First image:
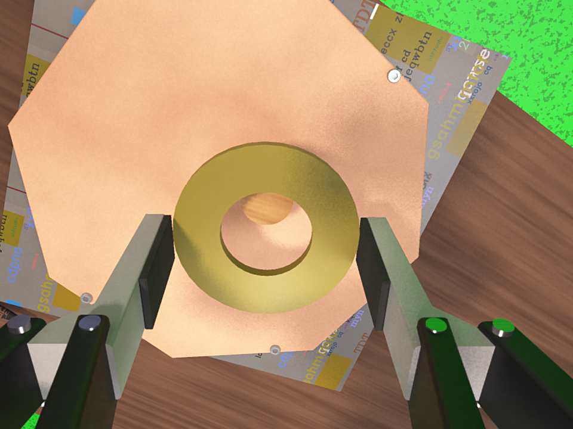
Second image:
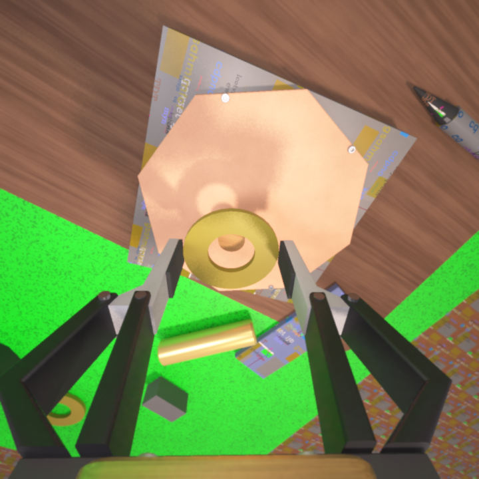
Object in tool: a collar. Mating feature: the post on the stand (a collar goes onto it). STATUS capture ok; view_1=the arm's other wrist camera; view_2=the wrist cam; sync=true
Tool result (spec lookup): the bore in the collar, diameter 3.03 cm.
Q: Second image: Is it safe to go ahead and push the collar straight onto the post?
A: Yes. It's lined up and straight, so guide it straight on.
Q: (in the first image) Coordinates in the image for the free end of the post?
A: (266, 201)
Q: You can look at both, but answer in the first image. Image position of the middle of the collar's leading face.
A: (266, 230)
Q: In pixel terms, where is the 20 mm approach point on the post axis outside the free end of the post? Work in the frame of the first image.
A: (266, 223)
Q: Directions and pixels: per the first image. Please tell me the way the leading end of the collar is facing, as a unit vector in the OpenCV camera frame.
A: [0.00, -0.40, 0.92]
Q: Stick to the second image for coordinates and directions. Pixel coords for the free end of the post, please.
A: (231, 240)
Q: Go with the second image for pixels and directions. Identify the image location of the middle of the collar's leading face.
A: (231, 250)
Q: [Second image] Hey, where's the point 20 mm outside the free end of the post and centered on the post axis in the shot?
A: (231, 257)
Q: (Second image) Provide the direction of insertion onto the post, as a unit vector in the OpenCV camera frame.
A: [-0.02, -0.55, 0.84]
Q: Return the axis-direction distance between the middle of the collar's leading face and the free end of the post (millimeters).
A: 16.8 mm
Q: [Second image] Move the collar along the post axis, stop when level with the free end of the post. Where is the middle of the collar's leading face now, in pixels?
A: (231, 236)
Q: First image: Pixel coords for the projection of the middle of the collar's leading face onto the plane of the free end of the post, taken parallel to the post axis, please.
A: (266, 210)
